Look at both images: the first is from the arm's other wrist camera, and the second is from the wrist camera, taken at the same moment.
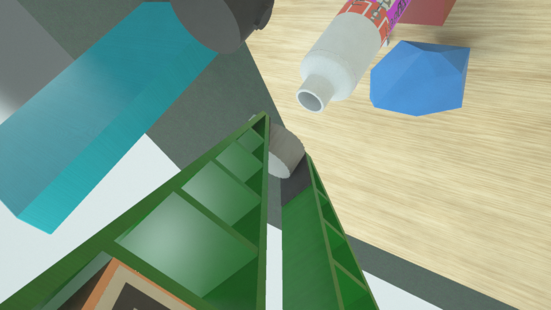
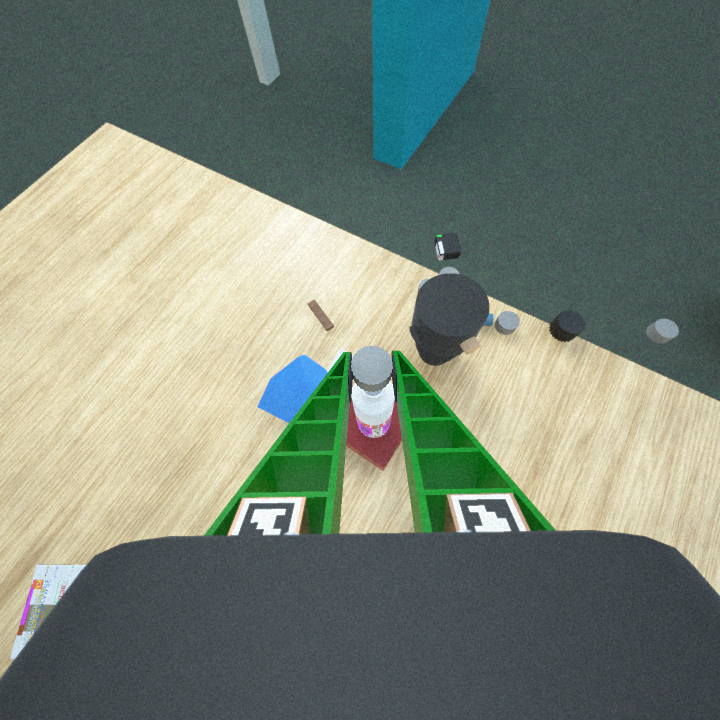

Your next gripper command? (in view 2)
It's lined up and straight, so push it straight on.
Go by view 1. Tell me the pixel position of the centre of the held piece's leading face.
[283, 140]
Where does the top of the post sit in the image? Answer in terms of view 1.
[309, 101]
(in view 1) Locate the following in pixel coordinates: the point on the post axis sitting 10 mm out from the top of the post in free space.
[298, 118]
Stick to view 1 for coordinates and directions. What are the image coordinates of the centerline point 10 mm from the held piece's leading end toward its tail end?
[270, 158]
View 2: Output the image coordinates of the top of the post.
[373, 386]
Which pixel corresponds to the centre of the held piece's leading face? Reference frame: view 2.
[372, 373]
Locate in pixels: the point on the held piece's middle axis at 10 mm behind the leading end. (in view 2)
[371, 366]
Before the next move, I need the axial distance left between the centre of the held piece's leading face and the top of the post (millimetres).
22.4
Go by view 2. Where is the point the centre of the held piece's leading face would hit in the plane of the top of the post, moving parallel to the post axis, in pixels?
[372, 386]
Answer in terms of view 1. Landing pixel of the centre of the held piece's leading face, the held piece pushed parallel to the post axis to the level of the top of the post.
[309, 102]
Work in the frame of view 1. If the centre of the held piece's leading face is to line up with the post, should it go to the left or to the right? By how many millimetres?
0.2 mm left
